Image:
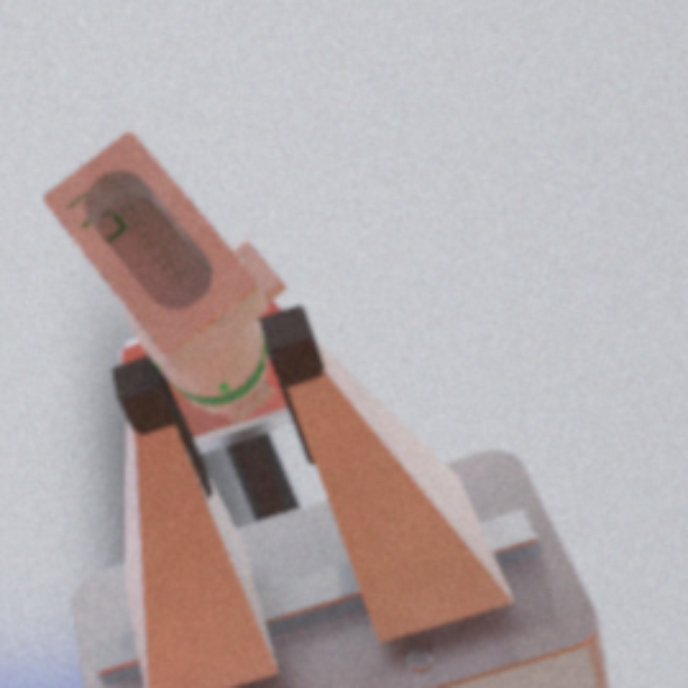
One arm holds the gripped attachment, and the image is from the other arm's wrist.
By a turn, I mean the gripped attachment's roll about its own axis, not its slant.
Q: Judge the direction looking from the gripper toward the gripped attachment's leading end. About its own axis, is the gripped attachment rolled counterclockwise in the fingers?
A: no
